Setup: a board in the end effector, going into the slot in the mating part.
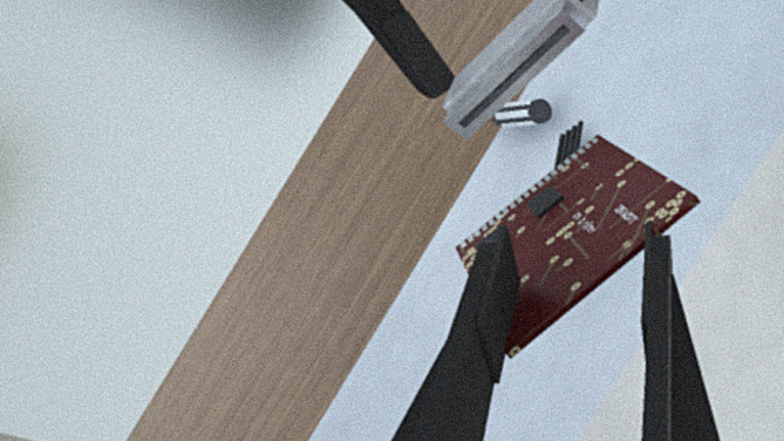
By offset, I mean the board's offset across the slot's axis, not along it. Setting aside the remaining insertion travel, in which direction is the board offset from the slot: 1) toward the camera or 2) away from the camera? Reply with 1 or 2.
2
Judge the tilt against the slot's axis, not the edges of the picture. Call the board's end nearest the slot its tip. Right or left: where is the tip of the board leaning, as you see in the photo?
left
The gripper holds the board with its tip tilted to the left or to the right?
The tip is tilted to the left.
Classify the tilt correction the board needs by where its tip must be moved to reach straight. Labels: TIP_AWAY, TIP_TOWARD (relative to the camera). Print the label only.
TIP_TOWARD
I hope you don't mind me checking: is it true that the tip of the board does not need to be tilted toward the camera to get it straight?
No
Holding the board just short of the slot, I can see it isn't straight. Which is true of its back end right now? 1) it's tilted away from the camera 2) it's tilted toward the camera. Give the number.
2
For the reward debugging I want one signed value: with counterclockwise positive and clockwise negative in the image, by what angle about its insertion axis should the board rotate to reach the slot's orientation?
13.6°
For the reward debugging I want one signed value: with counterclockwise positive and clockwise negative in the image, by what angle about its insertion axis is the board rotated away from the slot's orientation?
-13.6°
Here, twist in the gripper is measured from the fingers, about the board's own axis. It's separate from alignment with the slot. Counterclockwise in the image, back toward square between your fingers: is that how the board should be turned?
No
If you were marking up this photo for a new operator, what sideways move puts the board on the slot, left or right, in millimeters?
Left, 11 mm
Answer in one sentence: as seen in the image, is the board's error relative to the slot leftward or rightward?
Its error is rightward.
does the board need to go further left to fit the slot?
yes
